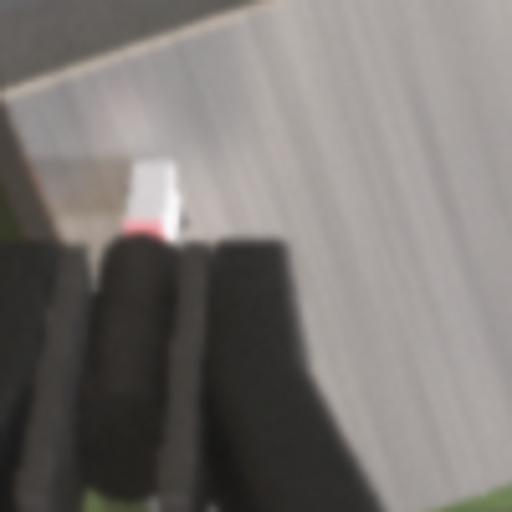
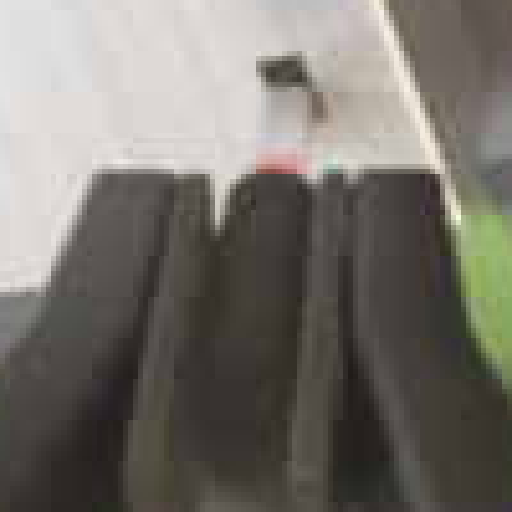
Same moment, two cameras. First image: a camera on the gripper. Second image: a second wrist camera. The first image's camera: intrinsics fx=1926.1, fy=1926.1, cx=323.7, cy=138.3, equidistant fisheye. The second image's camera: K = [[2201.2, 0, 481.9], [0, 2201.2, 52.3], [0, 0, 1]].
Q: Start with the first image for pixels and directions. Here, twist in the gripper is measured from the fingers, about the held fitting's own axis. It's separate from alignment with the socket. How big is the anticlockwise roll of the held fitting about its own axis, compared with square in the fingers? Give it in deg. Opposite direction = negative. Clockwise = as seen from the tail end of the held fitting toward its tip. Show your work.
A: Across its tip, its midline runs from x=136, y=187 to x=175, y=187
Square in the fingers, that would run from x=136, y=187 to x=175, y=187
So it's rolled about 0°
=> 0
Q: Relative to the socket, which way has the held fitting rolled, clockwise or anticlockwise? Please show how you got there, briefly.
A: Across its tip, its midline runs from x=136, y=187 to x=175, y=187
Matched to the socket, that would run from x=137, y=192 to x=174, y=182
So it's rolled about 16° clockwise
=> Clockwise
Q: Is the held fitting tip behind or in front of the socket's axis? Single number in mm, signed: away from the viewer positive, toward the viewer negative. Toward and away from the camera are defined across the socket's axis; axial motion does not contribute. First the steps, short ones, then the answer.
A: The first image: tip at x=155, y=187, socket at x=156, y=205
The second image: tip at x=290, y=117, socket at x=290, y=90
Let g be the gap along the axis, d the offset away from the first image's camera, and s the offset to the right in the first image
s ≈ 0.3 mm
In the first image it looks -1.8 mm out along the axis: 0.49 g + 0.87 d = -1.8
In the second image it looks 2.2 mm out along the axis: 0.6 g - 0.72 d + 0.36 s = 2.2
Solving: g = 0.6 mm, d = -2.4 mm
=> -2.4
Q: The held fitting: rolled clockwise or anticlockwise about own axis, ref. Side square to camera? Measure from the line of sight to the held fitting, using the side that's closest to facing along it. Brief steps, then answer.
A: Across its tip, its midline runs from x=136, y=187 to x=175, y=187
Square to the camera, that would run from x=136, y=185 to x=175, y=189
So it's rolled about 9° anticlockwise
=> Anticlockwise
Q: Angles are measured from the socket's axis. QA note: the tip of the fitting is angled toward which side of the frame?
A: Right
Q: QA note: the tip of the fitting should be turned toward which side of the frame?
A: Left
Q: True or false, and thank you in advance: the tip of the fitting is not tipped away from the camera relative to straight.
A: True
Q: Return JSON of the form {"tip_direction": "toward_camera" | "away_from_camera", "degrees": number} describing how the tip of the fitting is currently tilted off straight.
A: {"tip_direction": "toward_camera", "degrees": 2}
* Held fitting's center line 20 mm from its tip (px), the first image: x=141, y=303
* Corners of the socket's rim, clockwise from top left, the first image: x=124, y=184, x=165, y=170, x=188, y=226, x=147, y=240
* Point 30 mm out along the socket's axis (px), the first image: x=186, y=372
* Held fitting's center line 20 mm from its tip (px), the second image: x=273, y=251
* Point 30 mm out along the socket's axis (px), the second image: x=204, y=311
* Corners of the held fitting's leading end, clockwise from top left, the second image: x=265, y=85, x=310, y=85, x=313, y=147, x=270, y=148
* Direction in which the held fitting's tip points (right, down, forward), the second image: [-0.01, -0.51, 0.86]
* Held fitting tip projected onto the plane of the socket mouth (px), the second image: x=291, y=113
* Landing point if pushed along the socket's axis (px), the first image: x=155, y=184
